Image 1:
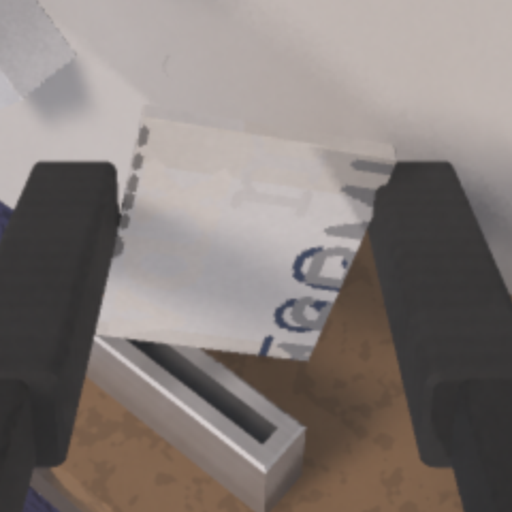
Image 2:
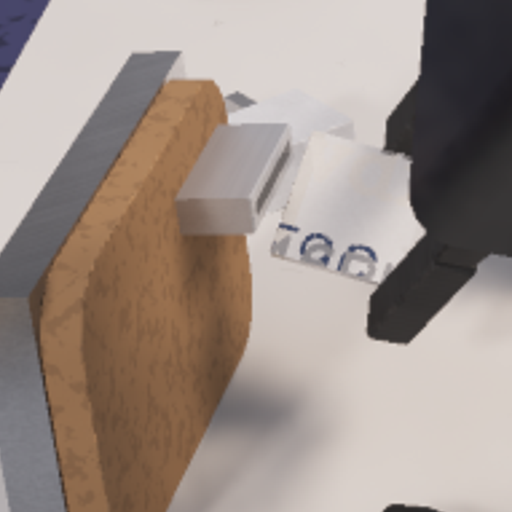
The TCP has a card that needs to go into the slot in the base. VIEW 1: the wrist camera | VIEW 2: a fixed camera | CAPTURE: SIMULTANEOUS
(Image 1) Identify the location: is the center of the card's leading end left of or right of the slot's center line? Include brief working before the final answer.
Leading end at [203, 341], slot at [186, 372]
Gap along the axis ≈ 3.0 mm
Pushed straight in, it lands at [204, 354]
Its miss has a component of 19.5 px right
Scale that way ≈ 8.83 px/mm
Offset = 19.5 / 8.83 = 2.2 mm
So: right
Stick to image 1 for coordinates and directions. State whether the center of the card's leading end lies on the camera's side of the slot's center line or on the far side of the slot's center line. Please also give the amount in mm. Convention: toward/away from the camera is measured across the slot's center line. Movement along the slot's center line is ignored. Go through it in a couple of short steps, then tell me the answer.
Image 1: leading end at [203, 341], slot at [186, 372]
Image 2: leading end at [291, 192], slot at [273, 177]
Let g be the gap along the axis, d the offset away from image 1's camera, and s the offset to the right in image 1
s ≈ 2.2 mm
In image 1 it looks 3.2 mm out along the axis: 0.47 g + 0.88 d - 0.02 s = 3.2
In image 2 it looks 3.2 mm out along the axis: 0.96 g + 0.27 d - 0.08 s = 3.2
Solving: g = 2.9 mm, d = 2.1 mm
So: far side, 2.1 mm
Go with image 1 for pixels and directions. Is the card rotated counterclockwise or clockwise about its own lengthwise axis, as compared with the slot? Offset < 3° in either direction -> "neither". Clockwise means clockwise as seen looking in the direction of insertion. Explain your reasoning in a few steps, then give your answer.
Across its leading end, its midline runs from [96, 328] to [306, 354]
Matched to the slot, that would run from [125, 278] to [285, 408]
So it's rolled about 40° counterclockwise
So: counterclockwise
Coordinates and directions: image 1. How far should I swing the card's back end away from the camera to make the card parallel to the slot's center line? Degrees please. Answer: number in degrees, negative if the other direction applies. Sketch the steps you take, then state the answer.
Leading end at [203, 341]
30 mm back along its center line: [267, 146]
If it were straight, that would be at [192, 177]
The difference has a component of 32.6 px away from the camera
At about 8.59 px/mm, that's 32.6 / 8.59 = 3.8 mm
Its back end leans asin(3.8 / 30) = 7° that way, so its leading end points towards the camera
So: -7
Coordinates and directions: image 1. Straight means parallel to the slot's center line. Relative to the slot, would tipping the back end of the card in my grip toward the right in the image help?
No
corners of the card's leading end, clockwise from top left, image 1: [97, 320], [306, 347], [307, 362], [95, 335]
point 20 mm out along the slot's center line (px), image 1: [176, 276]
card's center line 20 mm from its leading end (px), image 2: [397, 221]
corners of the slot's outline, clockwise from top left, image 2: [289, 139], [291, 152], [257, 217], [255, 203]
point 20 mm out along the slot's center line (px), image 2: [382, 175]
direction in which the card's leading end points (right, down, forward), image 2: [-0.95, -0.23, 0.20]
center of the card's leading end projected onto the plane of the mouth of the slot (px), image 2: [275, 192]
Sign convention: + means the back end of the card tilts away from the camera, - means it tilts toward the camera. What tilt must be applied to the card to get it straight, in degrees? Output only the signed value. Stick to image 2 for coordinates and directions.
-3
